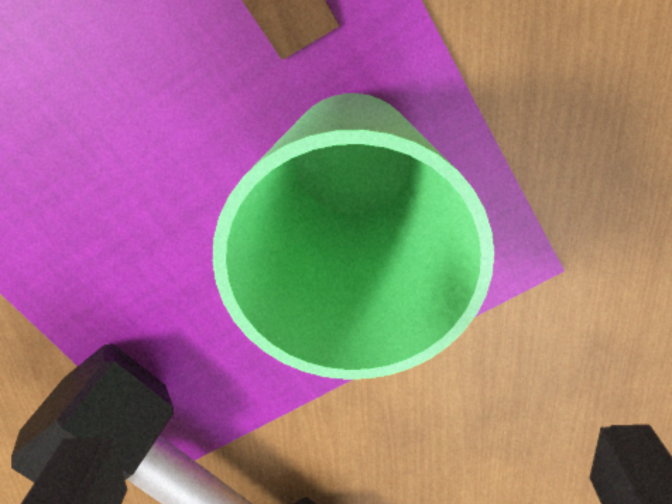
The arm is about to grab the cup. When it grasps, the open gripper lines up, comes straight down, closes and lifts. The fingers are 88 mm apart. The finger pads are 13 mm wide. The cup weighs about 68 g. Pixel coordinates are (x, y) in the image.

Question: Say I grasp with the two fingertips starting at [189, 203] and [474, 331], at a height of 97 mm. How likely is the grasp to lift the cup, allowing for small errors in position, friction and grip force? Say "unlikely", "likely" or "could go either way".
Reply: could go either way
